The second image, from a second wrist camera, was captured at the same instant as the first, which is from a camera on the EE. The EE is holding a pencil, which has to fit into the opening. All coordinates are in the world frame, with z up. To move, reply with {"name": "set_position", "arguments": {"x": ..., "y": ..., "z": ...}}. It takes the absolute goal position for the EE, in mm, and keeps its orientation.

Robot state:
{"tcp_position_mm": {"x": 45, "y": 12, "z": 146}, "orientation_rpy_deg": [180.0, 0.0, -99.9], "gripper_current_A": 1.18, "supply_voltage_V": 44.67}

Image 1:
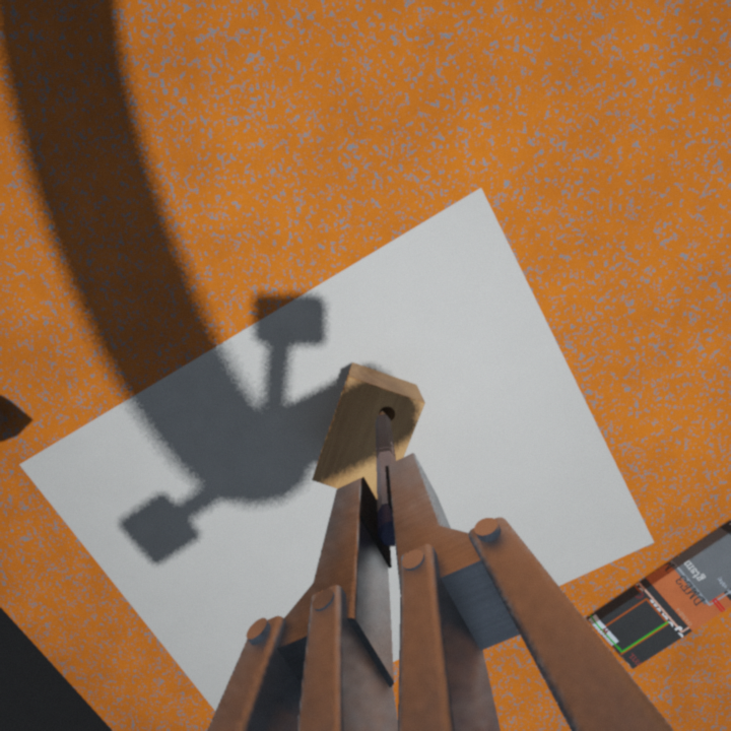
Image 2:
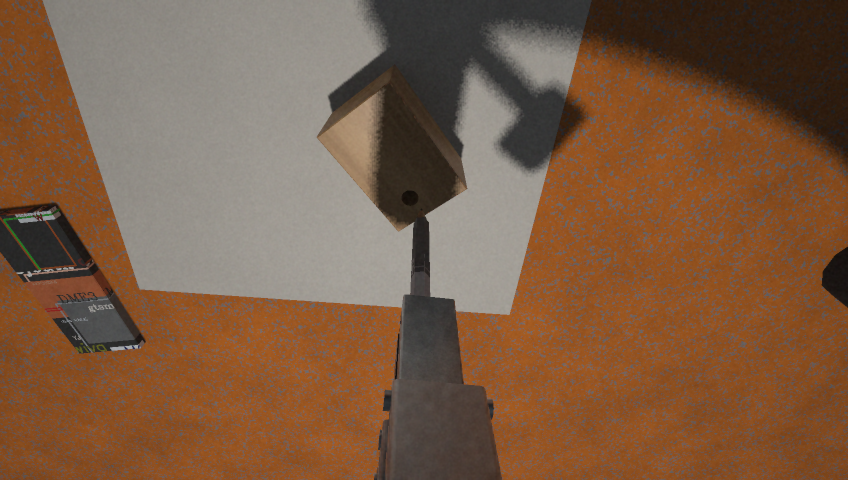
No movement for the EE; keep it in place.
{"name": "set_position", "arguments": {"x": 45, "y": 12, "z": 146}}
